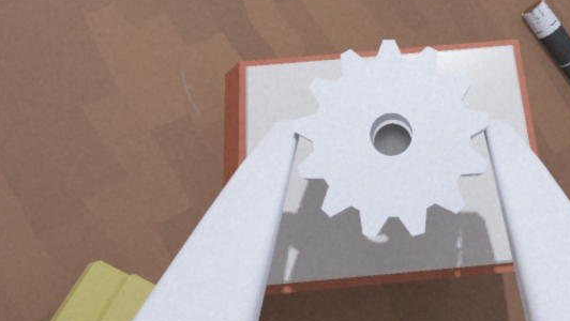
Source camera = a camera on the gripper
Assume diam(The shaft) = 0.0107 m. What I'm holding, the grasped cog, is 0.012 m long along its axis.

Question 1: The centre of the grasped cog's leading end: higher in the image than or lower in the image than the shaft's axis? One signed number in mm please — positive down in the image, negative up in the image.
0.0
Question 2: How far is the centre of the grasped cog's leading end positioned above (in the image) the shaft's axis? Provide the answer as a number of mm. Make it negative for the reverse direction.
0.0
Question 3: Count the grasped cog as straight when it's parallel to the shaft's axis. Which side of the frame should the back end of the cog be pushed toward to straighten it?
Right
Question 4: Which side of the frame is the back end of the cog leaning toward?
Left
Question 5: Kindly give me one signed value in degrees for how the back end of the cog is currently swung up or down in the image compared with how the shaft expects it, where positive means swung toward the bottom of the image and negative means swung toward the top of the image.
+3°
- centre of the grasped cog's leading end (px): [392, 139]
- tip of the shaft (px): [392, 142]
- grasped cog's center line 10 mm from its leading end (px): [391, 135]
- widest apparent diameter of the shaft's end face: 38 px
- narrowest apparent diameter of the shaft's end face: 38 px
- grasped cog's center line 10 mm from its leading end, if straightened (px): [392, 132]
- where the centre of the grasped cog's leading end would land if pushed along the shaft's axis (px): [392, 142]
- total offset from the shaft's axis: 0.1 mm
